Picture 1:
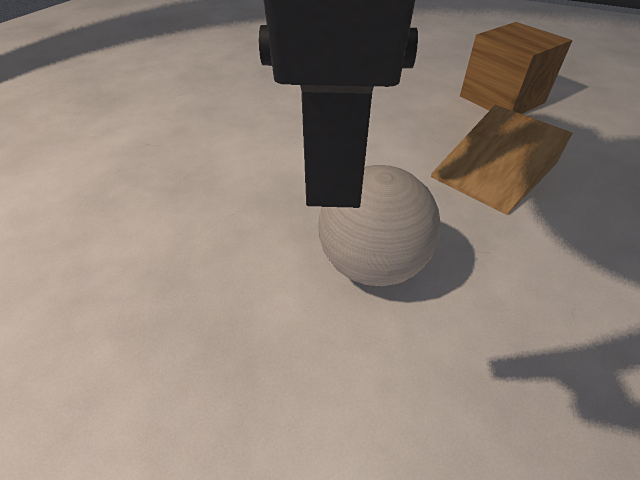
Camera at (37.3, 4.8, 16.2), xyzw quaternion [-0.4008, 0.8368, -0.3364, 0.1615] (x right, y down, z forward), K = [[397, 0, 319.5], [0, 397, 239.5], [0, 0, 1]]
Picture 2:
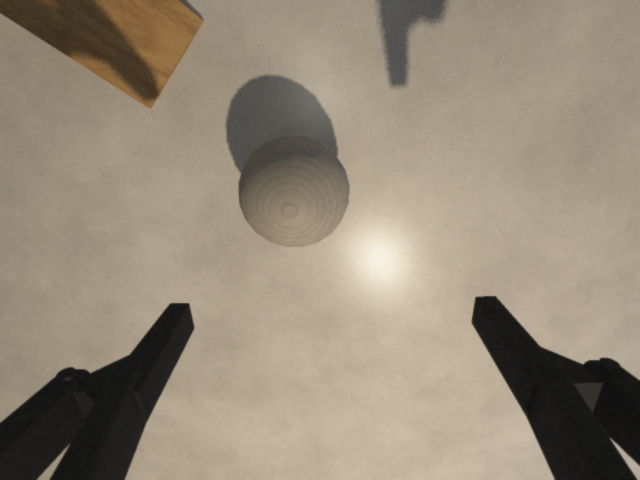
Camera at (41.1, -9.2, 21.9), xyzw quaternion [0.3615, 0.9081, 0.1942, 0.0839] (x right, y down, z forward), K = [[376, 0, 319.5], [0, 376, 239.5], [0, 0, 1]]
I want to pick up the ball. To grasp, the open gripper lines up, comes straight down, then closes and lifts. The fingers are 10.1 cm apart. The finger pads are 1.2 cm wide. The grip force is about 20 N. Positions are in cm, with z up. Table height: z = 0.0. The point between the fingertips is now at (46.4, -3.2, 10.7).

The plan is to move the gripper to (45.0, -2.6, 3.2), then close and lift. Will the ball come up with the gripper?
No.
